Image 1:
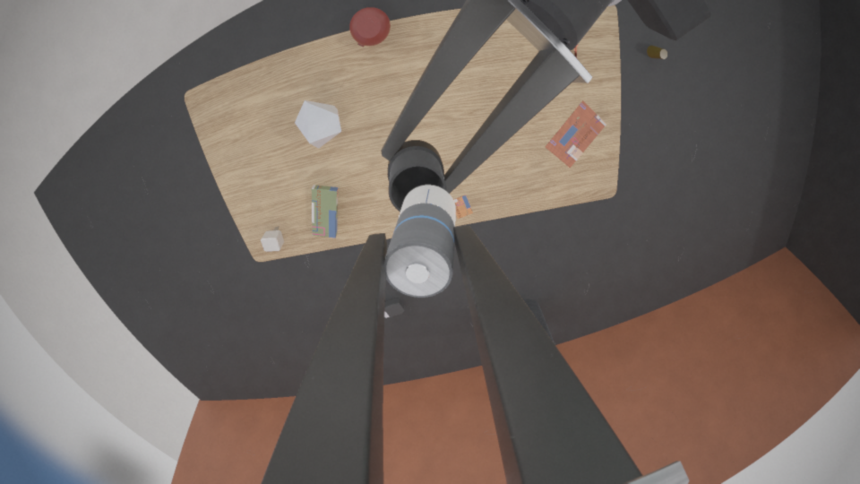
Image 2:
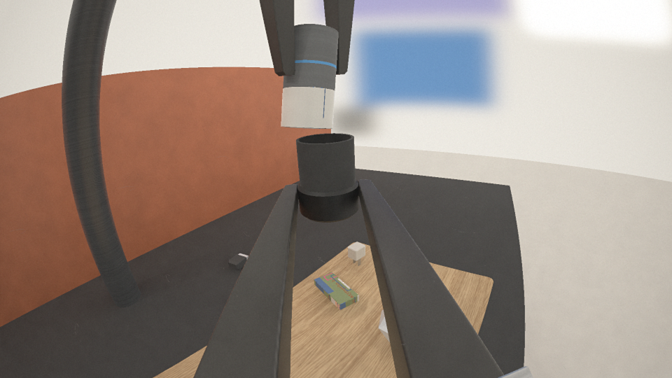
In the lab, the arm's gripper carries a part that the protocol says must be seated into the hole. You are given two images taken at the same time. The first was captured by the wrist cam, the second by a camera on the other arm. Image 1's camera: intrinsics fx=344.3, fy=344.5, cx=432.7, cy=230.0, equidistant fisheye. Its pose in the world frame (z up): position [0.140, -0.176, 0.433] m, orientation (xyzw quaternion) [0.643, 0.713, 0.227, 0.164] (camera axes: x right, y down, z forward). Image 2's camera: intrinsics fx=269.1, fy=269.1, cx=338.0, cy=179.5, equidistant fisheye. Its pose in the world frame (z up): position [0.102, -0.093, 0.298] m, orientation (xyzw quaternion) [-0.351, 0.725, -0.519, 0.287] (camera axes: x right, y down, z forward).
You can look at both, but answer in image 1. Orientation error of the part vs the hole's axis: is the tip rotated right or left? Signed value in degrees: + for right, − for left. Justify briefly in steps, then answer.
Tip at (429, 209)
50 mm back along its center line: (417, 272)
If it were straight, that would be at (438, 270)
The difference has a component of 21.3 px left
At about 2.72 px/mm, that's 21.3 / 2.72 = 7.8 mm
Its back end leans asin(7.8 / 50) = 9° that way, so its tip points right
Answer: 9
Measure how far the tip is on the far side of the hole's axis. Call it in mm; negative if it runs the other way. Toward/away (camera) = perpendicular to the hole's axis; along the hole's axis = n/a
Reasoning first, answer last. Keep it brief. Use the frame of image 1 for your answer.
Image 1: tip at (429, 209), hole at (417, 191)
Image 2: tip at (306, 127), hole at (324, 138)
Let g be the gap along the axis, d the offset away from image 1's camera, and s the offset to the right in image 1
s ≈ 4.6 mm
In image 1 it looks 9.2 mm out along the axis: 0.41 g + 0.91 d - 0.03 s = 9.2
In image 2 it looks 5.9 mm out along the axis: 0.98 g + 0.13 d - 0.13 s = 5.9
Solving: g = 5.6 mm, d = 7.7 mm
Answer: 7.7
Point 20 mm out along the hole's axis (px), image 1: (419, 209)
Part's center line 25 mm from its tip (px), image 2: (309, 78)
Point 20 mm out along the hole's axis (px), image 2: (322, 98)
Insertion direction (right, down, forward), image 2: [0.05, 0.94, 0.33]
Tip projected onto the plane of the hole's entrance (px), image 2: (307, 138)
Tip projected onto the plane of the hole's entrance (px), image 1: (428, 203)
